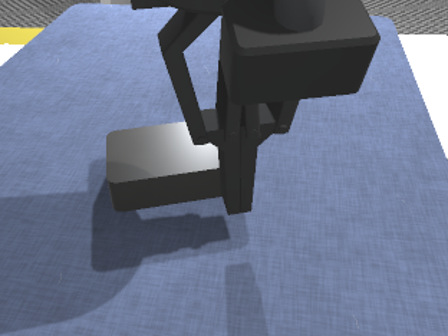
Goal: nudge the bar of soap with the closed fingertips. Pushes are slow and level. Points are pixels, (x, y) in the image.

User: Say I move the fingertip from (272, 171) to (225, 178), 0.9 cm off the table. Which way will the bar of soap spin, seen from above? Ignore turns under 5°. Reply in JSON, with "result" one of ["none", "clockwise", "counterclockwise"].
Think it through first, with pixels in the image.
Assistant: In the image, it goes mostly left.
The center of mass is at (172, 161).
The push's line passes below the center of mass.
Pushing left, below the center of mass, turns it clockwise.
Answer: {"result": "clockwise"}
